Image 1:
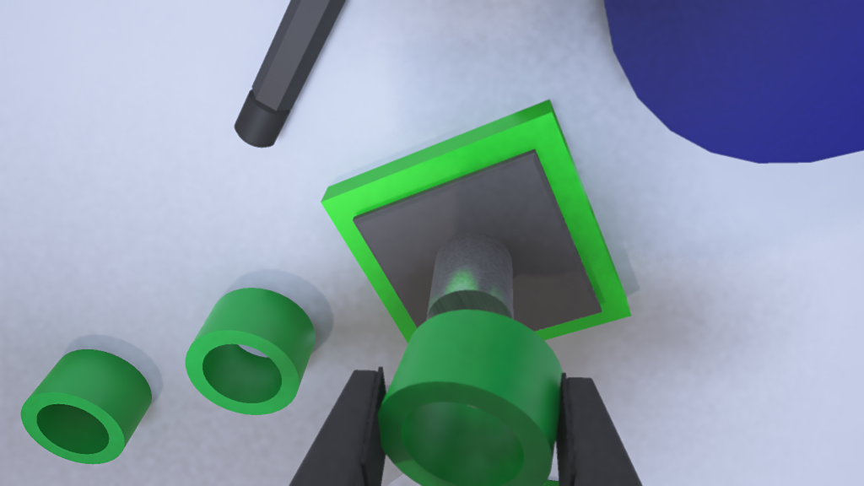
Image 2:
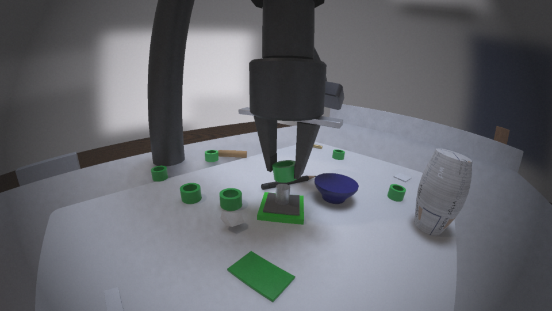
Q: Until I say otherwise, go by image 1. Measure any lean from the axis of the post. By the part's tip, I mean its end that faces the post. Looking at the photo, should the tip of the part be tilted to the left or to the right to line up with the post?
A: To the left.
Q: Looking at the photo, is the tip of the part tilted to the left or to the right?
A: To the right.
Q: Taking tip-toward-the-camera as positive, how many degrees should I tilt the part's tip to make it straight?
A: -2 degrees
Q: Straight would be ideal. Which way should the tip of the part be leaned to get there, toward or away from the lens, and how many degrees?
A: Away from the lens, 2°
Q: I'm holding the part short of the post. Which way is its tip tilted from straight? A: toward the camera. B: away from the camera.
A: A
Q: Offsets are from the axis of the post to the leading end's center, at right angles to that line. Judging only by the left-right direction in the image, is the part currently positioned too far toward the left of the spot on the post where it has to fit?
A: No
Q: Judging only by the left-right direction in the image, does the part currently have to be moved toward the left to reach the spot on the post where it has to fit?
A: Yes
